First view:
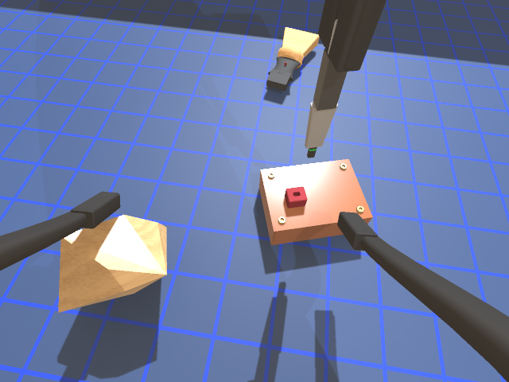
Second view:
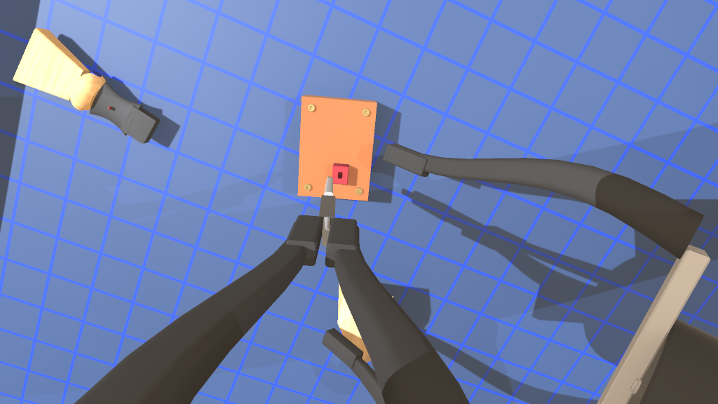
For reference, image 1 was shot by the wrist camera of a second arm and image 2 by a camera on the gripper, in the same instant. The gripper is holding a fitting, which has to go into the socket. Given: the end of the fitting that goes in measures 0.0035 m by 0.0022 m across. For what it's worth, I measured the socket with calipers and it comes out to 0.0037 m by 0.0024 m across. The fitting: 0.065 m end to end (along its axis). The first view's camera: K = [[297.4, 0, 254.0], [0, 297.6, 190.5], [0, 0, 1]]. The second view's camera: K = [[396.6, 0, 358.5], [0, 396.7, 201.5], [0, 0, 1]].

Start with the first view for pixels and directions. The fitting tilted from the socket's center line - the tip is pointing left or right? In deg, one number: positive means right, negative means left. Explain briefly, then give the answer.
Tip at (310, 155)
30 mm back along its center line: (322, 110)
If it were straight, that would be at (325, 107)
The difference has a component of 1.6 px left
At about 2.63 px/mm, that's 1.6 / 2.63 = 0.6 mm
Its tail end leans asin(0.6 / 30) = 1° that way, so its tip points right
Final answer: 1
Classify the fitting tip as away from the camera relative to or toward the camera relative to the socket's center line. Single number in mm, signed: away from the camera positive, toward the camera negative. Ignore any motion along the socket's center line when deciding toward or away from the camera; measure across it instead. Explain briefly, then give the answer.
The first view: tip at (310, 155), socket at (296, 193)
The second view: tip at (329, 179), socket at (340, 175)
Let g be the gap along the axis, d the offset away from the first view's camera, and s the offset to the right in the first view
s ≈ 1.4 mm
In the first view it looks 19.0 mm out along the axis: 0.53 g + 0.85 d - 0.01 s = 19.0
In the second view it looks -4.6 mm across the axis (right is positive): -0.92 d + 0.4 s = -4.6
Solving: g = 26.9 mm, d = 5.6 mm
Final answer: 5.6
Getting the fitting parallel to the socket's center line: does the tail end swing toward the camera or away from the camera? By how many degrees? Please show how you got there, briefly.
If it were straight, the fitting would be seen about 40° from end-on
It's seen about 37° from end-on
Its tail end leans 40 - 37 = 3° toward the camera, so its tip points away from the camera
Final answer: Away, 3°
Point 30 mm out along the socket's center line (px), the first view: (306, 159)
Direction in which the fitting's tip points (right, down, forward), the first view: [0.01, 0.48, 0.88]
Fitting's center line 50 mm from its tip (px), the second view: (326, 220)
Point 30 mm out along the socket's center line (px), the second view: (338, 190)
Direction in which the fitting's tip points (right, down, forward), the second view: [-0.05, -0.34, 0.94]
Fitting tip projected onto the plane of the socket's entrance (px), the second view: (332, 167)
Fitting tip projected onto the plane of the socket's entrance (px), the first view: (301, 186)
